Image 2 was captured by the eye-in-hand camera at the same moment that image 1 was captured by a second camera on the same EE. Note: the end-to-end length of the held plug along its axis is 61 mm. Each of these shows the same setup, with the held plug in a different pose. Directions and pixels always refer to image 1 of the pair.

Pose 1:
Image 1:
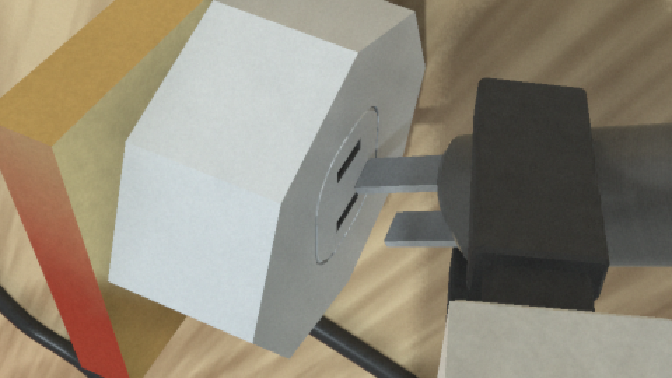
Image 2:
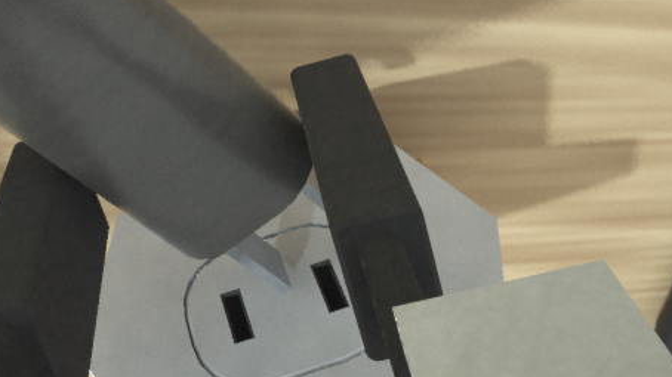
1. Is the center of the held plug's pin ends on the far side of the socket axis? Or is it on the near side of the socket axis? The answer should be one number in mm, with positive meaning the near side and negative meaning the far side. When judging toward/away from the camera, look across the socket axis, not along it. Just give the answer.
-7.6

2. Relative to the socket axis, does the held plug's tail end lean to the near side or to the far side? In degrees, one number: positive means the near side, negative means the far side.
20

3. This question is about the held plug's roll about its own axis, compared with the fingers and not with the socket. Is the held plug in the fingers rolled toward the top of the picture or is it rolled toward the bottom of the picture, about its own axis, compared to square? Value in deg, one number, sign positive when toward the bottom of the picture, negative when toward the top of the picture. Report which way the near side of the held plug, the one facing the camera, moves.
6

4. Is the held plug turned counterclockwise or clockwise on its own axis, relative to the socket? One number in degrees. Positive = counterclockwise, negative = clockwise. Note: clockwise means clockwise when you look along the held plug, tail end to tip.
-1

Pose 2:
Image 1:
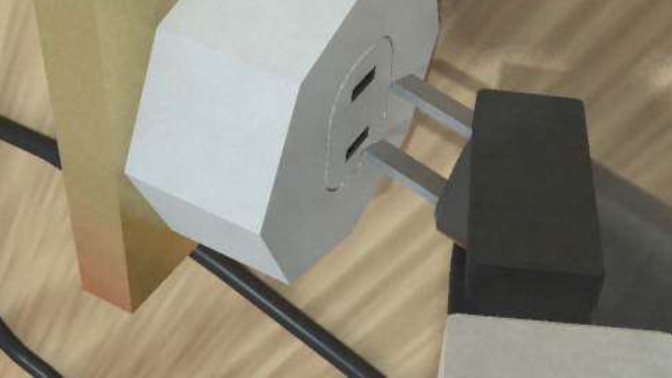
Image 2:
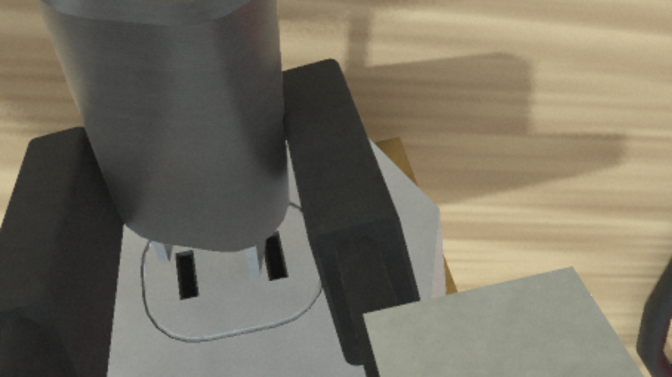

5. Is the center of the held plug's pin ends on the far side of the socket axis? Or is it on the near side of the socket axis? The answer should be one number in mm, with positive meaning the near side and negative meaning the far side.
0.6

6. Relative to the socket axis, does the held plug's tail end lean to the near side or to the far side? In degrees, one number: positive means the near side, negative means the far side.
1

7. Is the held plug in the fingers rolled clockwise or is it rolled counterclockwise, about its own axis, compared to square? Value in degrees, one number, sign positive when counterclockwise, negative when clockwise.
-20

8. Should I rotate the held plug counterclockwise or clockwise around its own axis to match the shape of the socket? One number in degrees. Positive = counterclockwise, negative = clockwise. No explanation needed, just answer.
19

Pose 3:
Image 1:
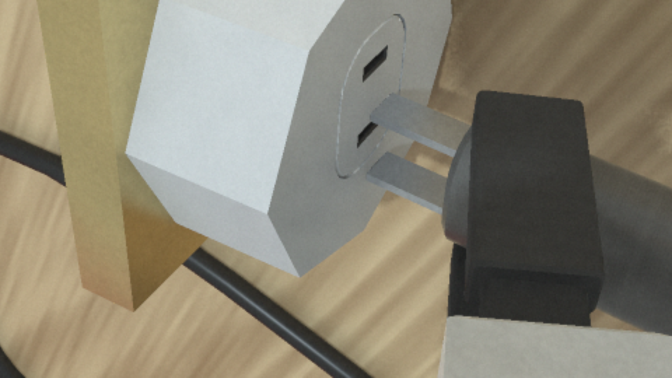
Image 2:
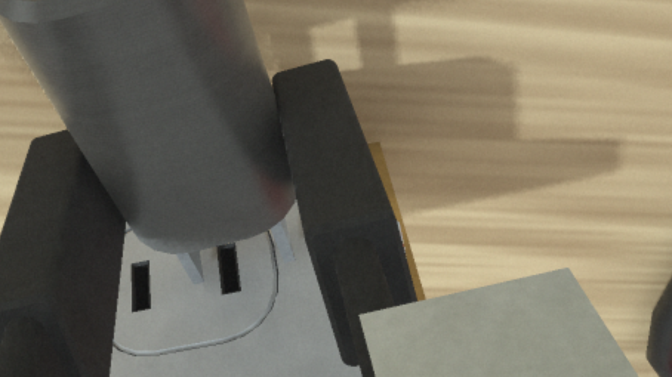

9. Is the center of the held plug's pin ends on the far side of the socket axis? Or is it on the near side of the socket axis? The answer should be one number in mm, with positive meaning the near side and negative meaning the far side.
-6.6

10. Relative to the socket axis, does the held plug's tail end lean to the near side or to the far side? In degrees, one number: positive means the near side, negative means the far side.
2

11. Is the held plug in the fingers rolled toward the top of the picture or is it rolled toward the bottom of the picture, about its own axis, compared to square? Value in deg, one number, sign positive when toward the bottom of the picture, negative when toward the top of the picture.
0

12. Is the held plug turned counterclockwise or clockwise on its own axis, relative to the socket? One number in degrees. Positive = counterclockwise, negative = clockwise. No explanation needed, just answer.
3

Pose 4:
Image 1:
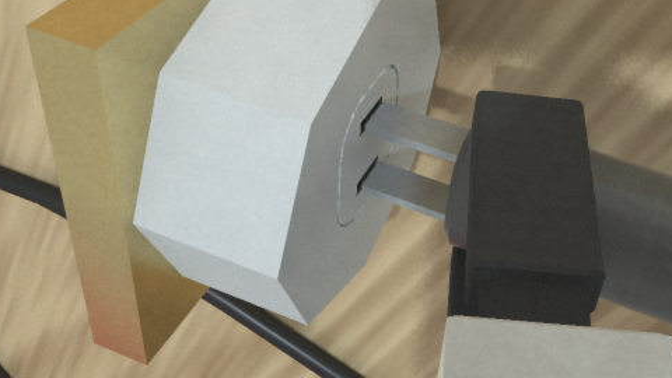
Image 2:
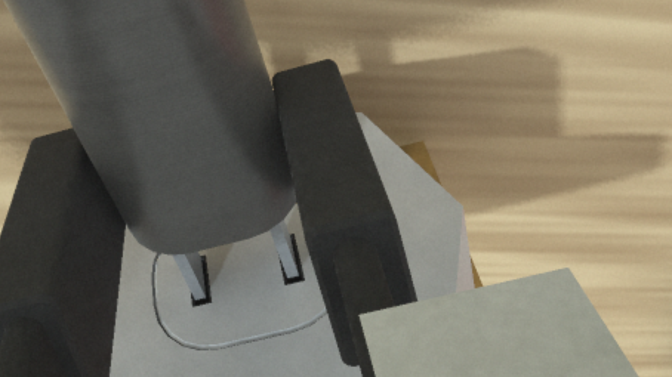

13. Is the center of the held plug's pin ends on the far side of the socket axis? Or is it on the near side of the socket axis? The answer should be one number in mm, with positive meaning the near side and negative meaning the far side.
0.0

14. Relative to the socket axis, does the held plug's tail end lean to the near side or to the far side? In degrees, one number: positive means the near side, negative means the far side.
0

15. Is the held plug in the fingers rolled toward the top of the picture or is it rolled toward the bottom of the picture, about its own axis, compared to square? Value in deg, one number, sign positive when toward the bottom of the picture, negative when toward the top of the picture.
0

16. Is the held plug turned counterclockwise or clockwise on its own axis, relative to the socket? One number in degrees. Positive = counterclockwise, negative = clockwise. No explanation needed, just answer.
0

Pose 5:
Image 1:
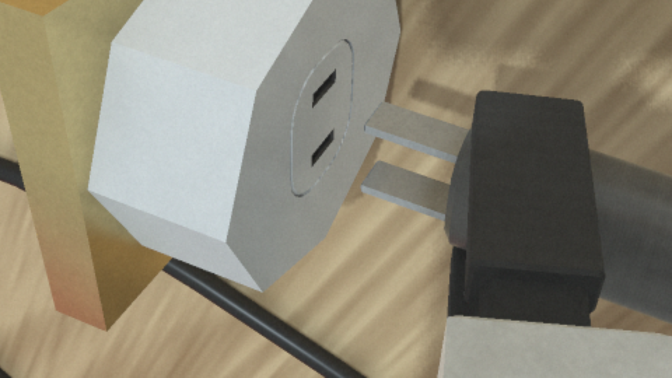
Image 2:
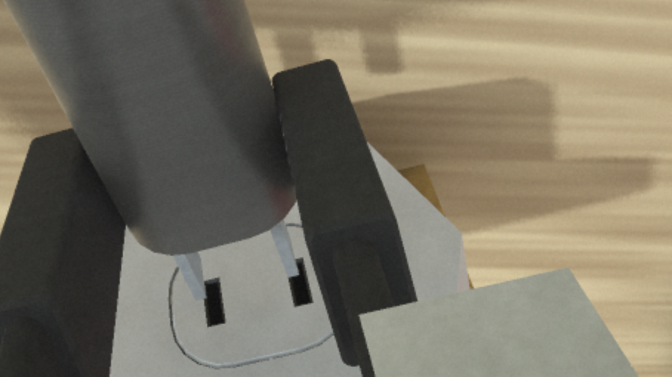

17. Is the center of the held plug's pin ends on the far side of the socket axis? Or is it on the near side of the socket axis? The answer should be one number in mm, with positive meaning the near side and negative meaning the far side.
1.5

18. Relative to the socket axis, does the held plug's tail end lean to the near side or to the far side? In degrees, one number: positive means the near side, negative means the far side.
0

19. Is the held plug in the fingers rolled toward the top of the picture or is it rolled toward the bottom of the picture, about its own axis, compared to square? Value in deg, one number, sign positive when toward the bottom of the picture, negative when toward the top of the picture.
1

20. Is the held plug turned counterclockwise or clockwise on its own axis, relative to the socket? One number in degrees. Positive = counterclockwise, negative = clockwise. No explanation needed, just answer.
1

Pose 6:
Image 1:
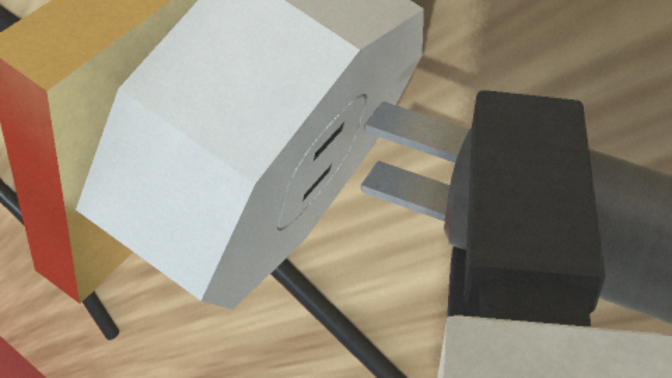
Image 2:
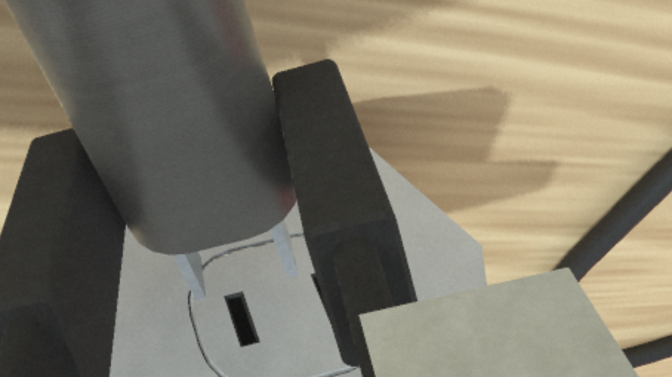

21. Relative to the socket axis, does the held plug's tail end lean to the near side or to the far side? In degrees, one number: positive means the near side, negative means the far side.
8

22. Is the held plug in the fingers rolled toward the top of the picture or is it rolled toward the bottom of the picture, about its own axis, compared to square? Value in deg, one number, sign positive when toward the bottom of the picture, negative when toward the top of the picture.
0

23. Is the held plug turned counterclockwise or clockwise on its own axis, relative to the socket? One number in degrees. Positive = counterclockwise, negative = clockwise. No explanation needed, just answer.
-9
